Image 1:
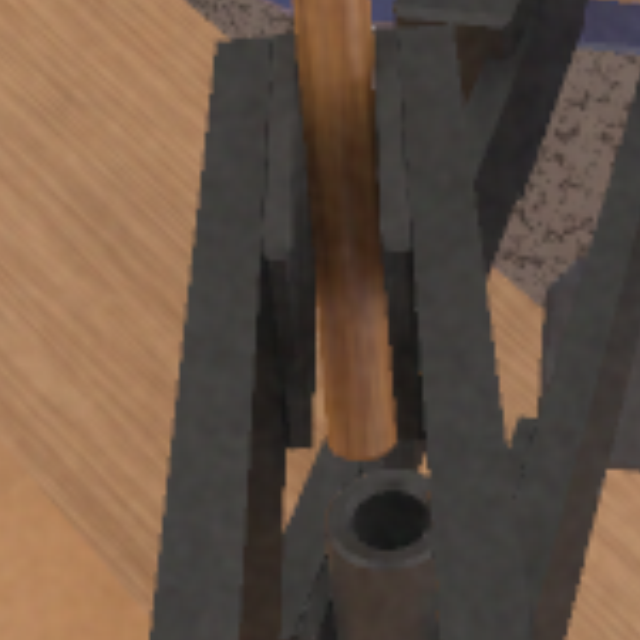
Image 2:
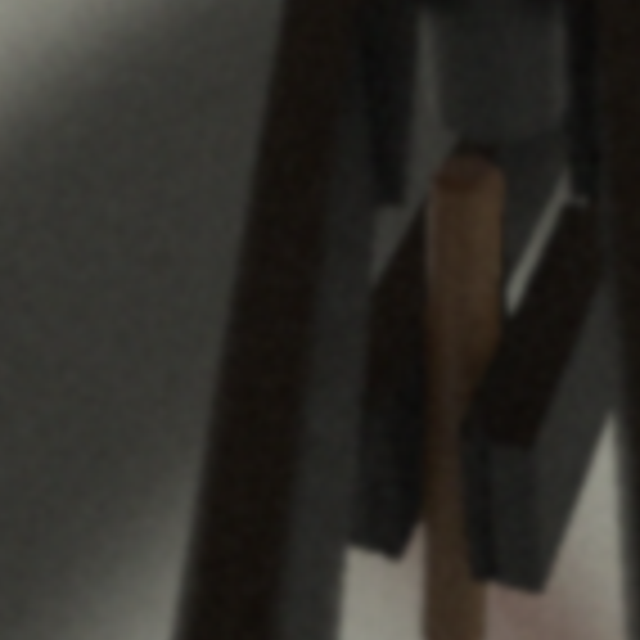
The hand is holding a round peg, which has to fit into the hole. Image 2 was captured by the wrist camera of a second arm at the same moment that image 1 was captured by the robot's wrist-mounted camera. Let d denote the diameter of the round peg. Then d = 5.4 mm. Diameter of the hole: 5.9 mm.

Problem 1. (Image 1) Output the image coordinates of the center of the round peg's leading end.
(363, 447)
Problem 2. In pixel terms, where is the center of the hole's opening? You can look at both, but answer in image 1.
(390, 514)
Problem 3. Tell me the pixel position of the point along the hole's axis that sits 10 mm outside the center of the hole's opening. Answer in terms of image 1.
(381, 415)
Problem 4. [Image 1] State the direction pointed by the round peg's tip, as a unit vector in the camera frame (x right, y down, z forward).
[0.05, 0.96, 0.29]
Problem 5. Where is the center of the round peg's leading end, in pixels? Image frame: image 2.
(466, 168)
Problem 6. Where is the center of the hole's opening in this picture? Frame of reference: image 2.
(498, 103)
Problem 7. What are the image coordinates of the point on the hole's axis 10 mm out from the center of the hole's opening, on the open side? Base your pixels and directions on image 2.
(503, 208)
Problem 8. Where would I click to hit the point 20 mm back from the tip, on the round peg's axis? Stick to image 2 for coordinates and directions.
(459, 407)
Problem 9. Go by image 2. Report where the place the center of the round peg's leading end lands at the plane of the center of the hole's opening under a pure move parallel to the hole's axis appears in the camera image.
(463, 123)
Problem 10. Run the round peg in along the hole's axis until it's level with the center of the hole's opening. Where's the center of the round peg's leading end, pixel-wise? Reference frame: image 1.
(367, 487)
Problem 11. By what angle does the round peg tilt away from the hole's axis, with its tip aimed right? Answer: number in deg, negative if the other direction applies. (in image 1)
-1
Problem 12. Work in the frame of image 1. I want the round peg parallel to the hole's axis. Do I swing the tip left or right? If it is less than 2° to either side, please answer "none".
none
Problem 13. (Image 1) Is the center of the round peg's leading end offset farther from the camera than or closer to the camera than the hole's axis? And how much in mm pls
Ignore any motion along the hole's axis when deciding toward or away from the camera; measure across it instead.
2.9 mm farther
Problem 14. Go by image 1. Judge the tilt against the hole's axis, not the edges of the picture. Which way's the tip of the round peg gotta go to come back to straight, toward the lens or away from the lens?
Away
